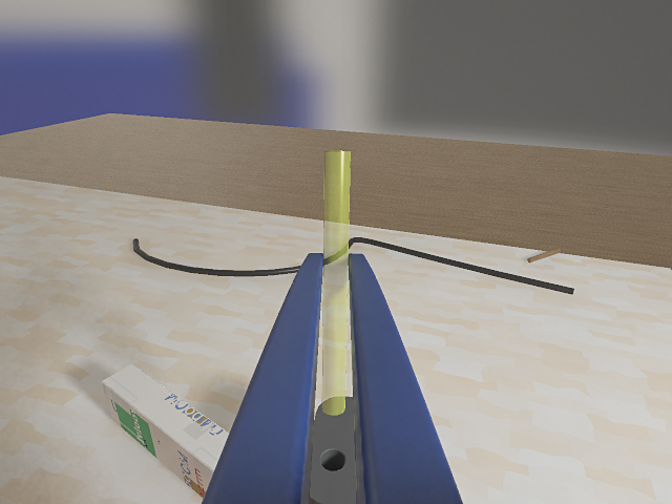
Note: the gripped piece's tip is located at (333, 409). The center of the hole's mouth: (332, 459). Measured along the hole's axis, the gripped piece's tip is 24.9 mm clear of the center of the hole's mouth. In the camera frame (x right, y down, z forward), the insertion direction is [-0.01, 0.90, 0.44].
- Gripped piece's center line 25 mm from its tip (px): (334, 346)
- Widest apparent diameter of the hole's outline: 25 px
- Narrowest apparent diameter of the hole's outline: 21 px
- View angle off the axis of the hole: 38°
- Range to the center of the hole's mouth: 19.2 cm
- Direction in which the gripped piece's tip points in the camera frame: [-0.02, 0.98, 0.18]
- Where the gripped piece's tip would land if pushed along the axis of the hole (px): (333, 456)
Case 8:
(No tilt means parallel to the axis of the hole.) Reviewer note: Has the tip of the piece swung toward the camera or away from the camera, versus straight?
The tip has swung 16° toward the camera.
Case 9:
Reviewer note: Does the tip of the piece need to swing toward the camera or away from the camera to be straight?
The tip needs to swing 16° away from the camera.
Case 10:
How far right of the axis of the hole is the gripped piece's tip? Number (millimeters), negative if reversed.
0.0
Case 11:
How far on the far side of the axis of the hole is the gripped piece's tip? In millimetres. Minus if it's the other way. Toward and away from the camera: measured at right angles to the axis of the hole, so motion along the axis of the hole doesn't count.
+1.6
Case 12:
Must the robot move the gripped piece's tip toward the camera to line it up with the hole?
Yes
